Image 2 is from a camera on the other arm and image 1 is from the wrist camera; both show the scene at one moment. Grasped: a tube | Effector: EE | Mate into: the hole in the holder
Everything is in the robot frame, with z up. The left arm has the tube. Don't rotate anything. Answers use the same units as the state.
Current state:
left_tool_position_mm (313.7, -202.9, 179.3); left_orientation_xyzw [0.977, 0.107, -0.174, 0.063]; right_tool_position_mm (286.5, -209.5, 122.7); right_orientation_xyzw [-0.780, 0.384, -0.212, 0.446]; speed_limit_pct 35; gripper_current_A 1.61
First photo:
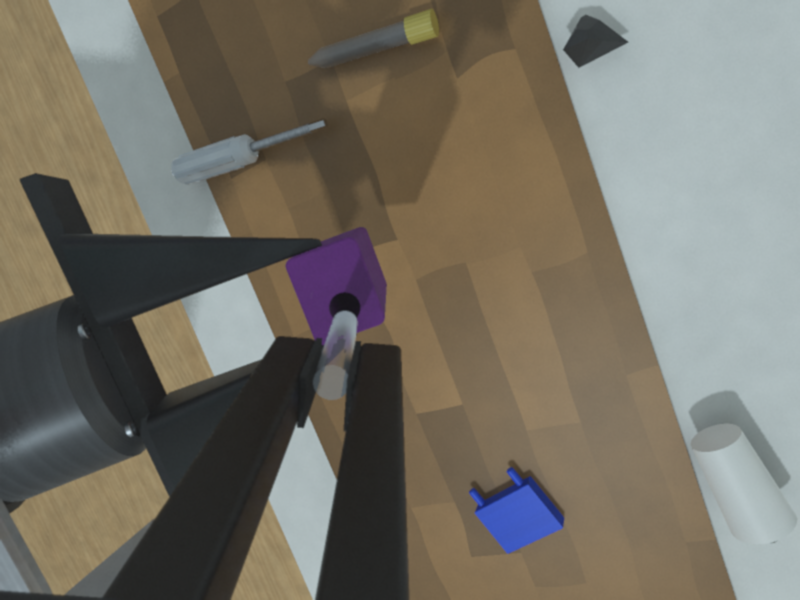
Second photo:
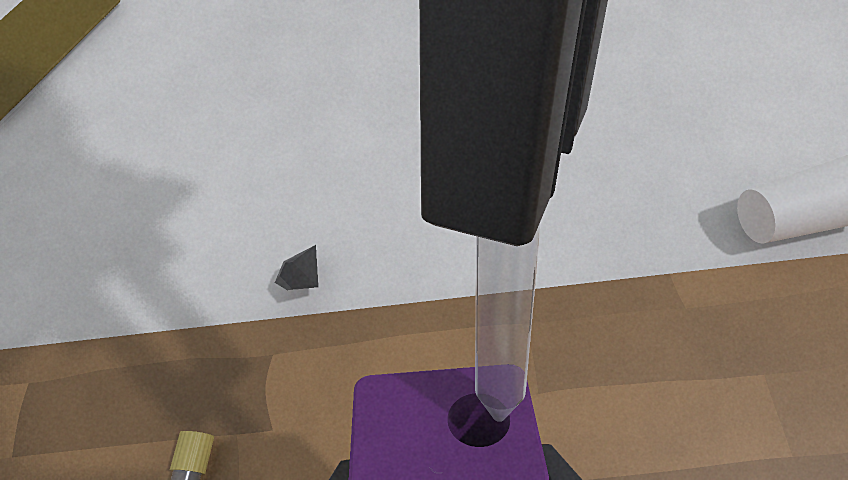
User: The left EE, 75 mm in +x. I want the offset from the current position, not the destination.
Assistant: (75.0, 0.0, 0.0)

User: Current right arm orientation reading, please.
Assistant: [-0.780, 0.384, -0.212, 0.446]
